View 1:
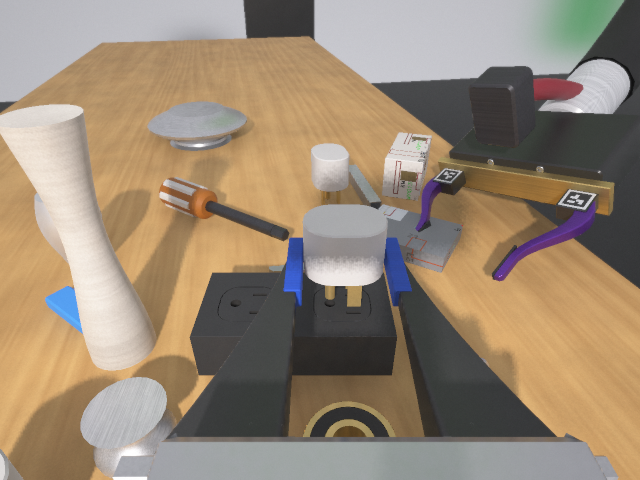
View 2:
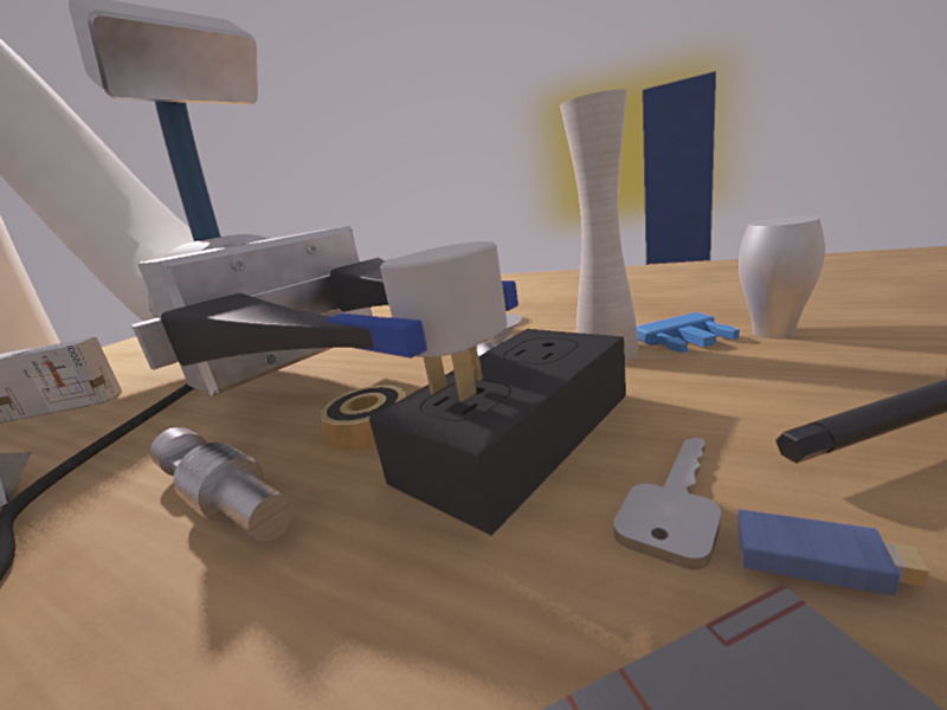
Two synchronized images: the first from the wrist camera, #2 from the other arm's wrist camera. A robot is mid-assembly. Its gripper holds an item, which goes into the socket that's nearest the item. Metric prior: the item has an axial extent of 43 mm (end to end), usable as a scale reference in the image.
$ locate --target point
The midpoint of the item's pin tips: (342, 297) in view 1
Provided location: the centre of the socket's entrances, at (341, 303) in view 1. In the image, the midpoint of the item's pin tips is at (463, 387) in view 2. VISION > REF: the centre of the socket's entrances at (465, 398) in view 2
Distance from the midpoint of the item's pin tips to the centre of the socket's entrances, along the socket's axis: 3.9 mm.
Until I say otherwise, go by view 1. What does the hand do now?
It's lined up and straight, so slide it straight in.

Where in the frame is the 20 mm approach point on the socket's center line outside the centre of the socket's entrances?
(343, 270)

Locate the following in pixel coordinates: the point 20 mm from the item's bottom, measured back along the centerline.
(343, 263)

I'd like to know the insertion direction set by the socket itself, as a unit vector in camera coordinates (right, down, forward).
[0.00, 0.84, 0.55]

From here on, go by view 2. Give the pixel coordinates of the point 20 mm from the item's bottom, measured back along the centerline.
(453, 328)

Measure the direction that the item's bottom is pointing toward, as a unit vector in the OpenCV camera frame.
[0.16, 0.93, 0.34]

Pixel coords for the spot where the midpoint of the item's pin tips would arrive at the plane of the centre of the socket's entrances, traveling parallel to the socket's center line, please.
(465, 398)

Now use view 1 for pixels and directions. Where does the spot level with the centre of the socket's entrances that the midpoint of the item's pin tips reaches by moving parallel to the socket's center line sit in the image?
(341, 303)
